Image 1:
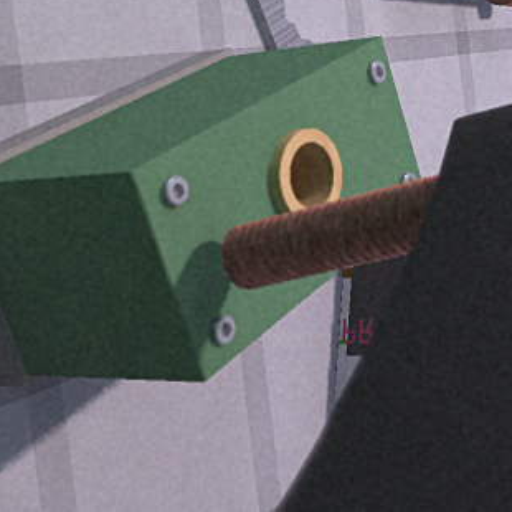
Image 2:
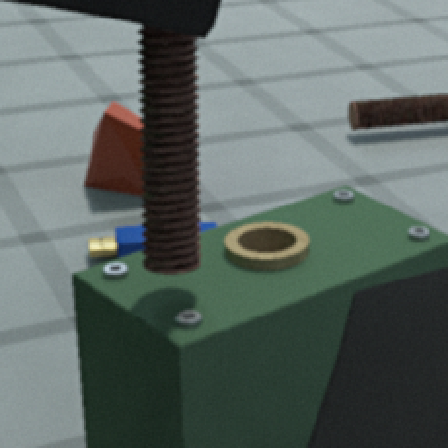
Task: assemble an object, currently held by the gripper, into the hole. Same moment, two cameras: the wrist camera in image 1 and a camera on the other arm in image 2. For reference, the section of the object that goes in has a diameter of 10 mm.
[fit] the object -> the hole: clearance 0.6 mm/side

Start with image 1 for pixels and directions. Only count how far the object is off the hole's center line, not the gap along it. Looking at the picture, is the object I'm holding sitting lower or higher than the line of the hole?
lower
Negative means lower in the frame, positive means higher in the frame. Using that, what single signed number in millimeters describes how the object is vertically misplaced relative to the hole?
-12 mm
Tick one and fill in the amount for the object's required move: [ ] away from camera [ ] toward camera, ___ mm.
Away from camera, 20 mm
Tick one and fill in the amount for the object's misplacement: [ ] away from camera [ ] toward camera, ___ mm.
Toward camera, 20 mm
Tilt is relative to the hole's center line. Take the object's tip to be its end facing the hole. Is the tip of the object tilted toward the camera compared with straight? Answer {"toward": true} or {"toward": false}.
{"toward": true}
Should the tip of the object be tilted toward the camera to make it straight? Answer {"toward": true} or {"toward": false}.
{"toward": false}
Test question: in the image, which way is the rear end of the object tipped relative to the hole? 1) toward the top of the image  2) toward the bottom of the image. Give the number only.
1
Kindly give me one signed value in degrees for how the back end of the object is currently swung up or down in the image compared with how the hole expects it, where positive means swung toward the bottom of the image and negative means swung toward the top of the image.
-9°
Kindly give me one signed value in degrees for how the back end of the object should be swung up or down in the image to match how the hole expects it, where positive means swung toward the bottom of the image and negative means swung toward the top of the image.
+9°
